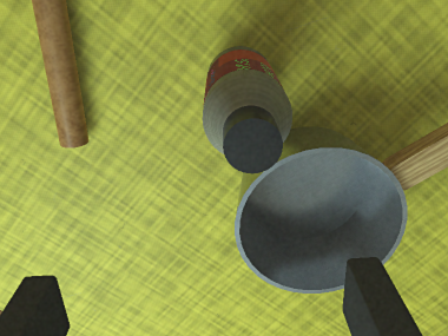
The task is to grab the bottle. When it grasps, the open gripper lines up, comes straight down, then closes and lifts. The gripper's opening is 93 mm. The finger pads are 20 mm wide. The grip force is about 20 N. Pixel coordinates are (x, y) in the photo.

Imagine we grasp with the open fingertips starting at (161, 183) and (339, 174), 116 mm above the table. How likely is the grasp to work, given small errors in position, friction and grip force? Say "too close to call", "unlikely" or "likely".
unlikely
